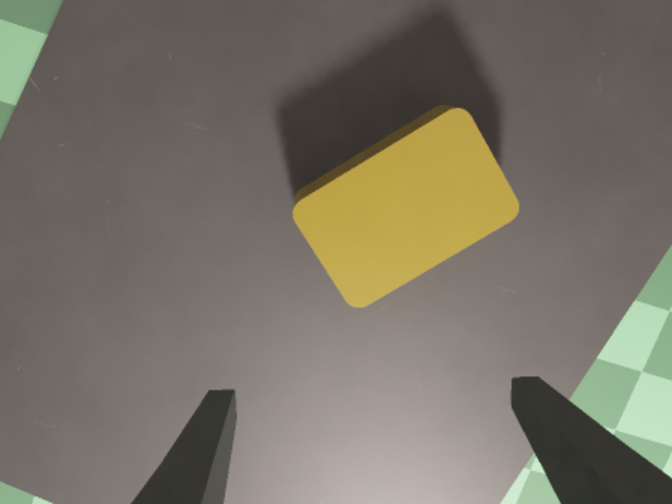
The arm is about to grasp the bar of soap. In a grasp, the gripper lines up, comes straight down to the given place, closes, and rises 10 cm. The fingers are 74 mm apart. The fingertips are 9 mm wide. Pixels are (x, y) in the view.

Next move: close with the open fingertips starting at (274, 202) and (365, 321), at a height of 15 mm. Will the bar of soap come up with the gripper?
No
